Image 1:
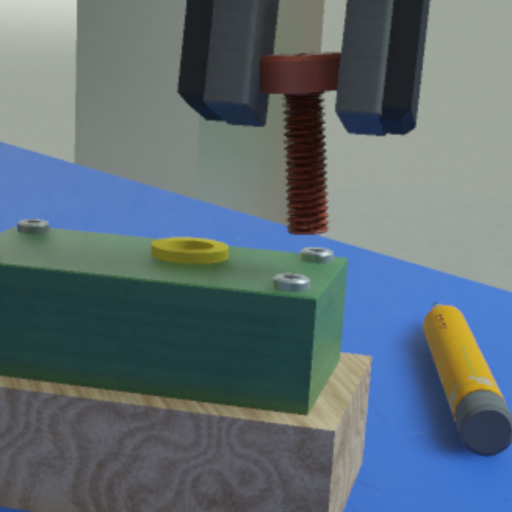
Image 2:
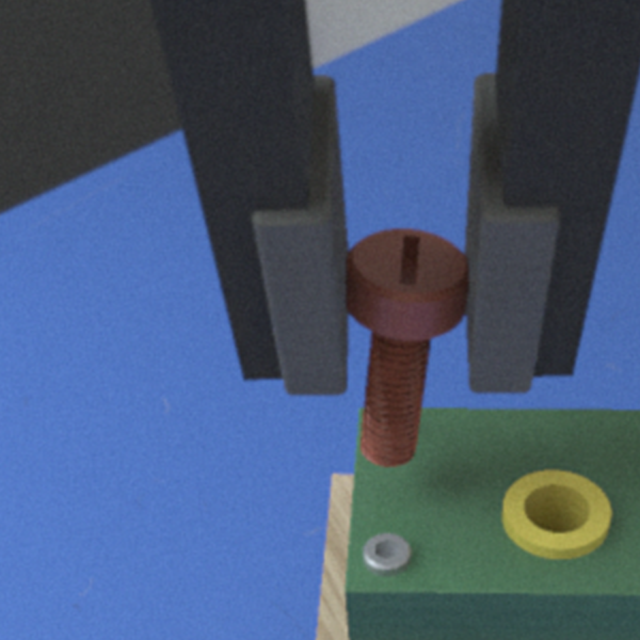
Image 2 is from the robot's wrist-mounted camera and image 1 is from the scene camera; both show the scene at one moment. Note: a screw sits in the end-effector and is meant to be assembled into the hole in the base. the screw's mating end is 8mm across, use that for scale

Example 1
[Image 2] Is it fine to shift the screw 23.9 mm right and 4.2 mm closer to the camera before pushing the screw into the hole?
No. Swing the screw's top 6 degrees left, pivoting on its tip. Then make that move, and push it straight in.
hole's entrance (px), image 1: (190, 244)
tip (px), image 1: (308, 231)
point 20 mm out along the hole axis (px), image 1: (194, 140)
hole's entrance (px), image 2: (556, 508)
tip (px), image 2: (388, 448)
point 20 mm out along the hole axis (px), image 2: (571, 400)
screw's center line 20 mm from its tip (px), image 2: (401, 335)
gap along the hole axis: 5.9 mm
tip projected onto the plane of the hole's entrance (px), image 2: (388, 478)
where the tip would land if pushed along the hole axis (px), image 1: (305, 262)
